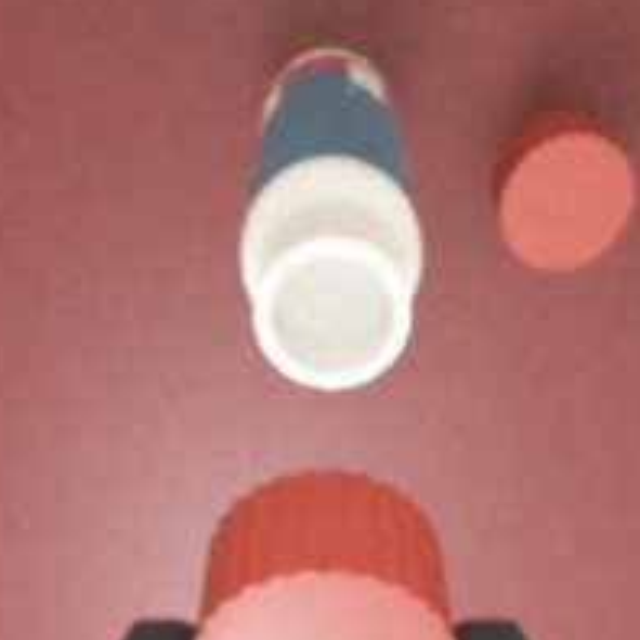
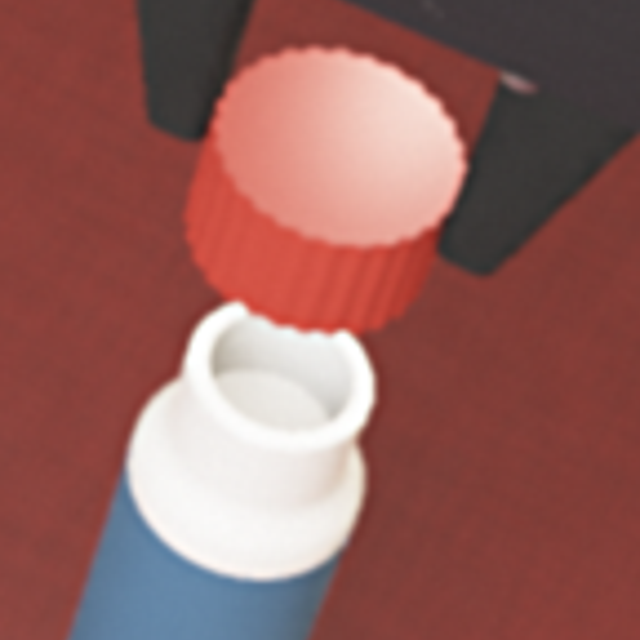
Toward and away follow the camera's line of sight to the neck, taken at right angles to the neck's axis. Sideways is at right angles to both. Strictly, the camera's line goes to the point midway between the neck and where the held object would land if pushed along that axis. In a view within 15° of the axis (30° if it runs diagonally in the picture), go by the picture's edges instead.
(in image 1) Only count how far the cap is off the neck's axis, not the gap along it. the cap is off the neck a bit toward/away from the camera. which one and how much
away, 11.9 mm
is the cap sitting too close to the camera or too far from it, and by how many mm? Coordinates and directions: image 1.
too far from the camera, 11.9 mm
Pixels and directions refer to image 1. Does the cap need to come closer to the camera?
Yes.
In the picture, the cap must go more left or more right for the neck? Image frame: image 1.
More right
